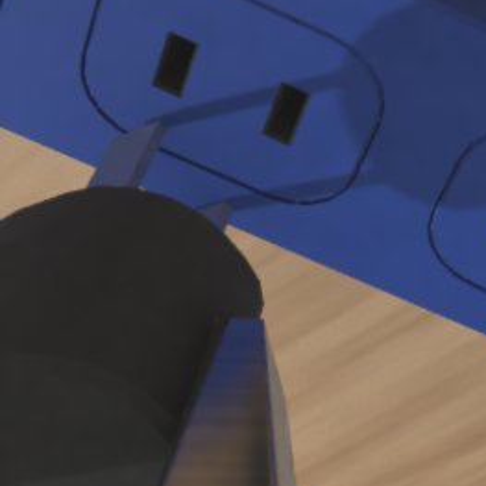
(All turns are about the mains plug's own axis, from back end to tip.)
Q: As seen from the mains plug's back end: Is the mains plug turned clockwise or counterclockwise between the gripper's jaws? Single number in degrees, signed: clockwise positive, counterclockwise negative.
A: -24
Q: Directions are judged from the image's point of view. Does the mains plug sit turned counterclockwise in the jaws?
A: Yes
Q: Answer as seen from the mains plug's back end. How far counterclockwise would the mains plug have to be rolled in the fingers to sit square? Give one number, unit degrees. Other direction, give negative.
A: -24
